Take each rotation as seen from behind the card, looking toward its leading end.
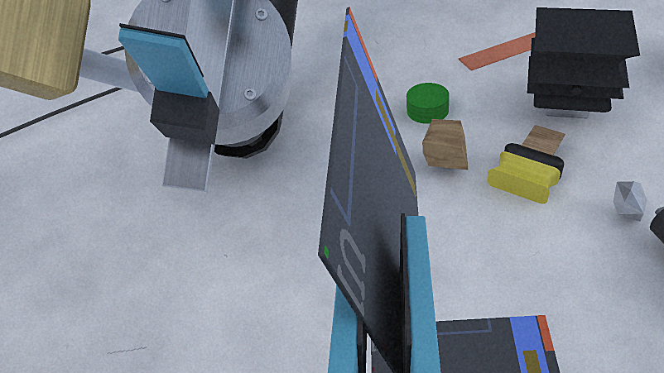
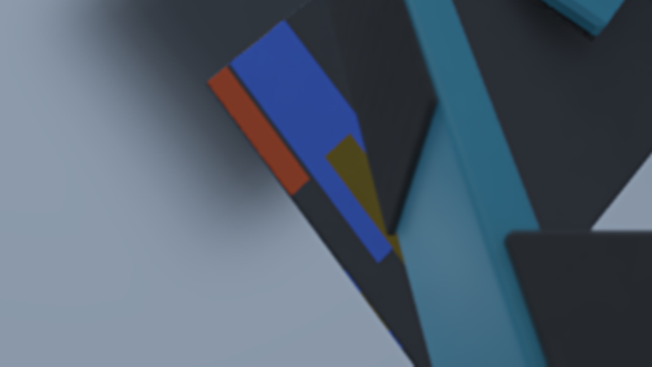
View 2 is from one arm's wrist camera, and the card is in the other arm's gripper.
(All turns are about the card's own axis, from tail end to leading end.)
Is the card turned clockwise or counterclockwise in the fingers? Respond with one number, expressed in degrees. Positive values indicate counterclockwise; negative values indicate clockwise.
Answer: 20

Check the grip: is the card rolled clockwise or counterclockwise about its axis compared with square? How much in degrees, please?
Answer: 20° counterclockwise
